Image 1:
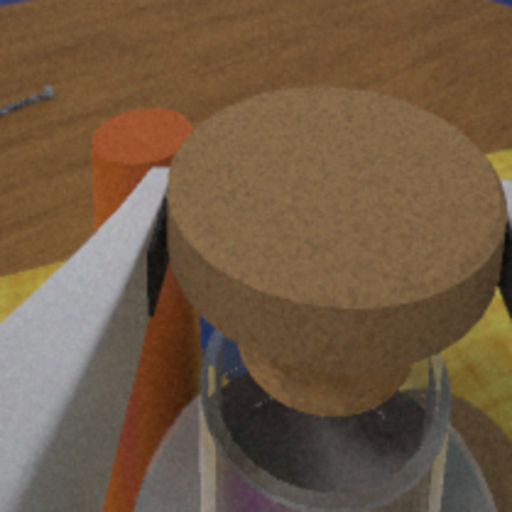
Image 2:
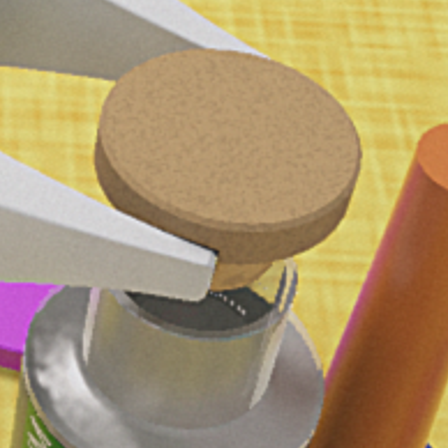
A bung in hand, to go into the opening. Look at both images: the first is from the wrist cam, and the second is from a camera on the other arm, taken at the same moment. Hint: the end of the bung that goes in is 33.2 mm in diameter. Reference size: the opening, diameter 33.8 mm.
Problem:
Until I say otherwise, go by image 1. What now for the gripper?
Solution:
It's lined up and straight, so push it straight in.
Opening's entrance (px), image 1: (324, 366)
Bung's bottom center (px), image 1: (326, 325)
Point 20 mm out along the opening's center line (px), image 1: (330, 256)
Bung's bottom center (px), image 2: (205, 235)
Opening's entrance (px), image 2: (198, 263)
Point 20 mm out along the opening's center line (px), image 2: (215, 191)
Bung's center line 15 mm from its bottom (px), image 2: (218, 180)
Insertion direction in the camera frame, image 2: [-0.03, 0.70, 0.71]
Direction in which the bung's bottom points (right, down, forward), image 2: [-0.03, 0.70, 0.71]
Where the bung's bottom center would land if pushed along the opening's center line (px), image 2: (198, 262)
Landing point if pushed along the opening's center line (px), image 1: (324, 366)
